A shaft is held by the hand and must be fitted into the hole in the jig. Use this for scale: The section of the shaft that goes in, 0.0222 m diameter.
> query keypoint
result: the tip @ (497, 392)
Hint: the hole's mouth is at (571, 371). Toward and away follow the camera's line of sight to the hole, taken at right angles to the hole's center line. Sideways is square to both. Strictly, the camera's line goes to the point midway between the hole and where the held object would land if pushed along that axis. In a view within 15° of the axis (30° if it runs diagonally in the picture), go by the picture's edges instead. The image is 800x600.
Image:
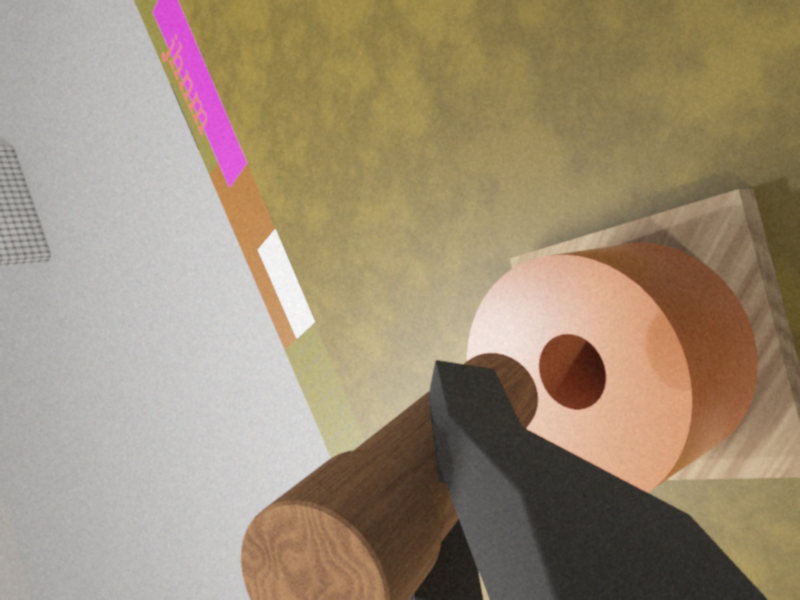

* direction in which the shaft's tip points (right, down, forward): [0.41, -0.19, 0.89]
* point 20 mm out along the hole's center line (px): (531, 386)
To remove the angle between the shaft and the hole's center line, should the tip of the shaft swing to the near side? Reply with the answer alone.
yes
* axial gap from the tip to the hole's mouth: 35 mm
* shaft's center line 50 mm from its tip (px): (421, 470)
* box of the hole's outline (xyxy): [538, 333, 606, 409]
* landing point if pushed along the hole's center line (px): (571, 365)
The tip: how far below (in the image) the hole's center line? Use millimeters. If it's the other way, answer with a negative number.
-2
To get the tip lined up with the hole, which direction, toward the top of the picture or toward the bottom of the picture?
down
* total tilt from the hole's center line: 20.3°
